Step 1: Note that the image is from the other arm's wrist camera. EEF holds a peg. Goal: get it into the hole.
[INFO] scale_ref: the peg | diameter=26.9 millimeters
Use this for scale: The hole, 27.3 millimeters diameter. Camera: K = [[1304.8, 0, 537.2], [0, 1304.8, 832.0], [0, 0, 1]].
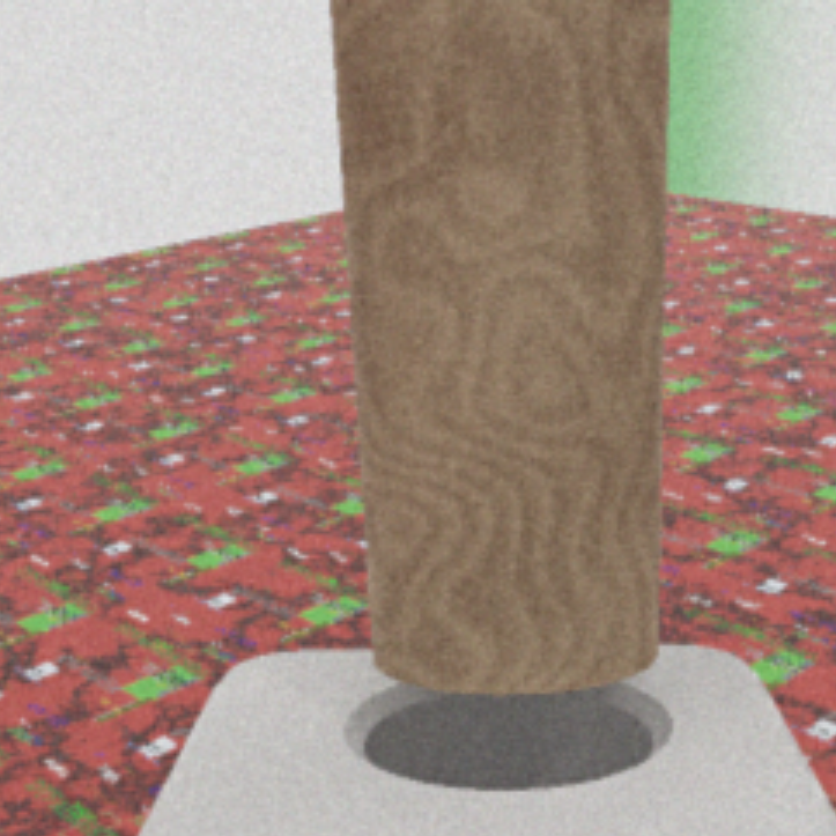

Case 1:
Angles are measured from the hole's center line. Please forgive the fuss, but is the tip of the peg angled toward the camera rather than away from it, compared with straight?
Yes

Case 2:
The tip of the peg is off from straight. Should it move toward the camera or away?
away

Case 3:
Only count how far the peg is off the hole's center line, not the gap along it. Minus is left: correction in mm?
-0.7 mm

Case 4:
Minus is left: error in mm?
0.7 mm

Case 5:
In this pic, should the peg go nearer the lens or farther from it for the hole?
Nearer

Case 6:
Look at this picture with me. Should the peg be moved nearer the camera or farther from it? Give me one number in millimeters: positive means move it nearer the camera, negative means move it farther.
+3.8 mm

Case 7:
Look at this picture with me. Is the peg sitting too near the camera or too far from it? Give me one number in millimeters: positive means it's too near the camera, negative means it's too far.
-3.8 mm
